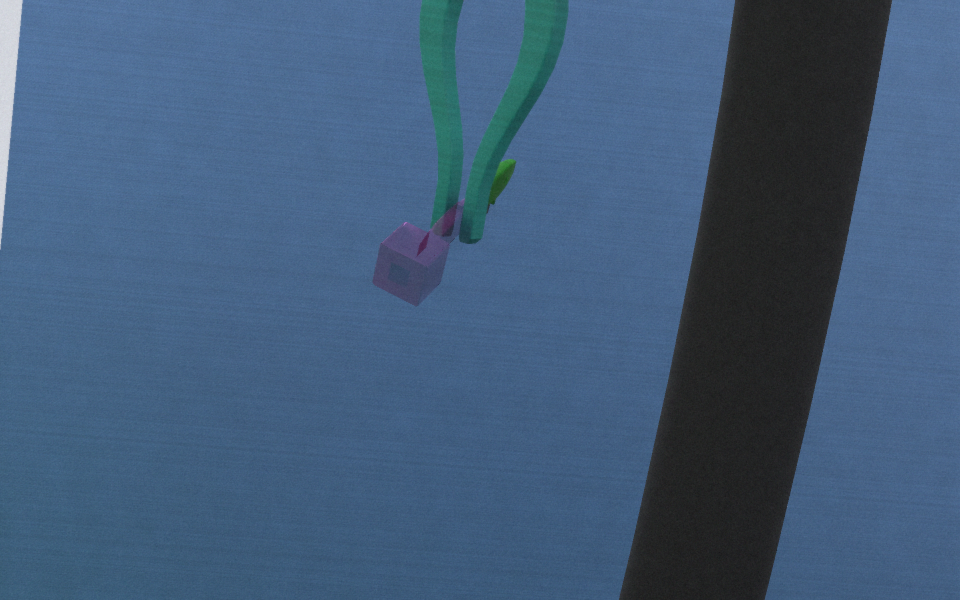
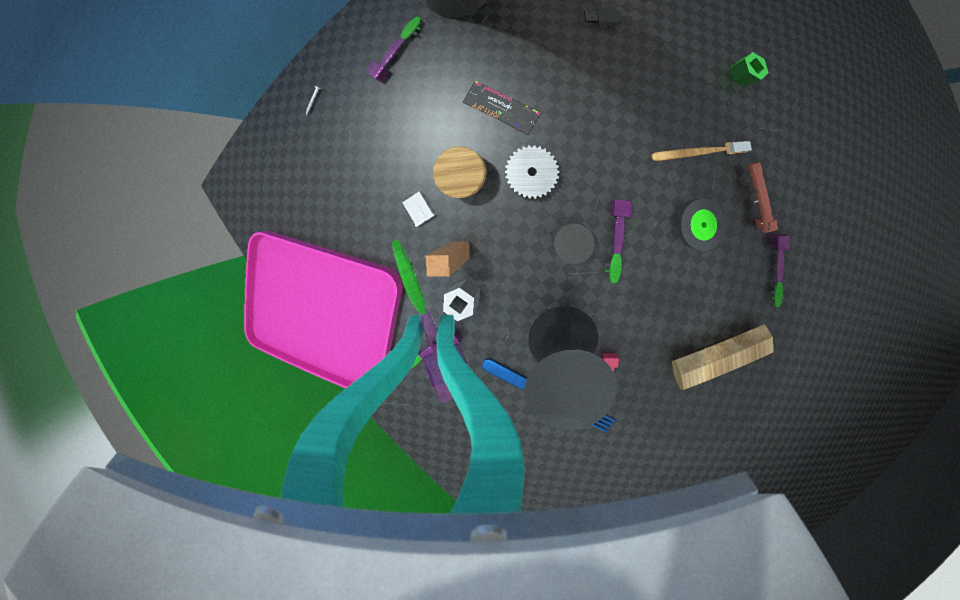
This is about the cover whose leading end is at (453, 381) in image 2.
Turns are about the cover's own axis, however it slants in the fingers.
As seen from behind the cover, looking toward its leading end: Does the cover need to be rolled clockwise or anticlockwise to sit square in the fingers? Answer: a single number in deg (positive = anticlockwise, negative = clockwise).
-19
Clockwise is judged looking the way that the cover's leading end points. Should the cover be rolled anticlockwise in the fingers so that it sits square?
no
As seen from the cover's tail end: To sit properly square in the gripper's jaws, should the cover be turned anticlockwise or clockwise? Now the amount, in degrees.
clockwise, 19°
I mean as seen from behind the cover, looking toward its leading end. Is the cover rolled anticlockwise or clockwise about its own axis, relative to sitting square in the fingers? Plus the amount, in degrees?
anticlockwise, 19°
